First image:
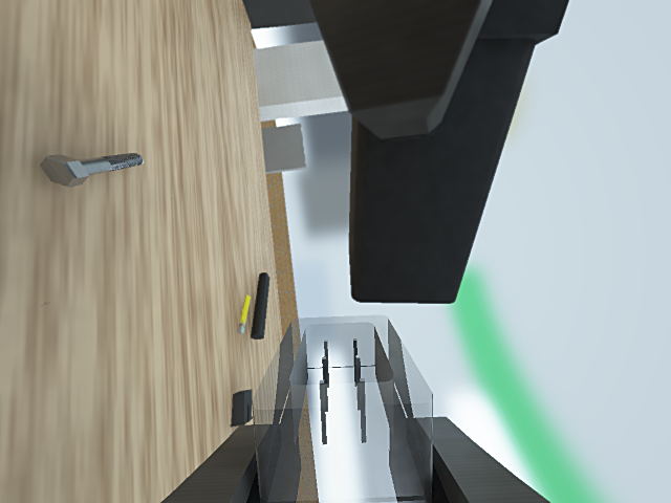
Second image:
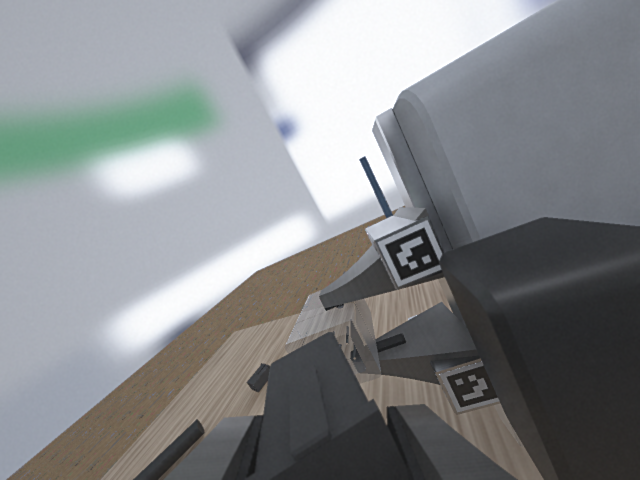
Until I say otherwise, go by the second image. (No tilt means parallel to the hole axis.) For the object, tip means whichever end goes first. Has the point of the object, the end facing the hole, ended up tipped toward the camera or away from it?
Away from it
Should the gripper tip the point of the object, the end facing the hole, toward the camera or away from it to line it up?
Toward the camera
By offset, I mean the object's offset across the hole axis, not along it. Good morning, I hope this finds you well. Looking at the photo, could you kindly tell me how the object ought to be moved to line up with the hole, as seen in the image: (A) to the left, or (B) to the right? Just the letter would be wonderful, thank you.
B
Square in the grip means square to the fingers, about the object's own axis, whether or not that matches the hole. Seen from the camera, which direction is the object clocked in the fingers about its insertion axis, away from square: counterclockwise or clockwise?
counterclockwise
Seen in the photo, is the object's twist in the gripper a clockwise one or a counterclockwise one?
It's a counterclockwise twist.
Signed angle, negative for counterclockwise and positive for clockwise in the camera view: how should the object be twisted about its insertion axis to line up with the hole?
-2°
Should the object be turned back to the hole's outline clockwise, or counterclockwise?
counterclockwise
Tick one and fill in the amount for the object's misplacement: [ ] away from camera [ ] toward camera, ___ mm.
Toward camera, 7.5 mm
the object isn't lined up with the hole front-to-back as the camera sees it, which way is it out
forward, toward the camera
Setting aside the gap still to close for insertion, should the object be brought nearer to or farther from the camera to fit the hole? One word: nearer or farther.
farther
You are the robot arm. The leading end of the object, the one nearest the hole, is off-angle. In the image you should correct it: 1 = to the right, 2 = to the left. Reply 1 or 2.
1
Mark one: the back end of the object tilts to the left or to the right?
right
